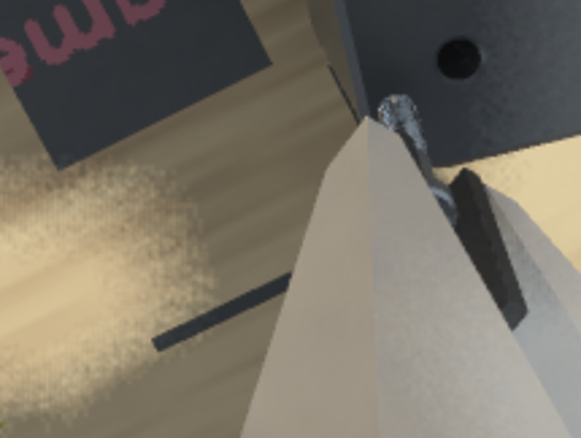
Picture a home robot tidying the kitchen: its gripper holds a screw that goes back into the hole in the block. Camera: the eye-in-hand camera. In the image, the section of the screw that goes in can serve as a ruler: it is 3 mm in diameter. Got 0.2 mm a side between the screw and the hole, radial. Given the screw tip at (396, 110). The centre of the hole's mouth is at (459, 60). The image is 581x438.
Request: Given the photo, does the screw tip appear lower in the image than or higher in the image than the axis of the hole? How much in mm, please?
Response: Lower, 3.4 mm
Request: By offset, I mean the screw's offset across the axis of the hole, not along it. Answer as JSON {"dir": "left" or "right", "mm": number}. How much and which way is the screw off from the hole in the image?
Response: {"dir": "left", "mm": 5.2}
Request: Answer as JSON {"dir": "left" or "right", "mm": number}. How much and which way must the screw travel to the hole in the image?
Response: {"dir": "right", "mm": 5.2}
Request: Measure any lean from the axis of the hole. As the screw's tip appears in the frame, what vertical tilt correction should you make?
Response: Tip tilted down
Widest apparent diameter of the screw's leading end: 39 px
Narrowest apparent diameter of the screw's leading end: 34 px
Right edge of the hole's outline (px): (481, 60)
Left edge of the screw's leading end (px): (377, 110)
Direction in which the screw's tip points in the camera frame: [0.09, -0.42, 0.90]
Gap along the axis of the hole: 2.5 mm
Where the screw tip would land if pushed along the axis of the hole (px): (391, 101)
